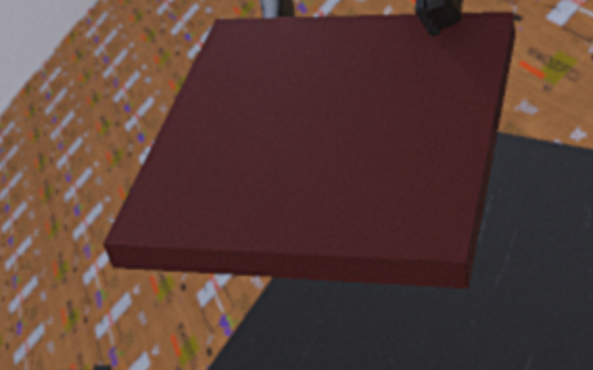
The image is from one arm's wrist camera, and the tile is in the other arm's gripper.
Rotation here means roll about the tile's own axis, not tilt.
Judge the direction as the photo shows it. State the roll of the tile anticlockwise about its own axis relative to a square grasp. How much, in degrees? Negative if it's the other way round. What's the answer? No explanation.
-22
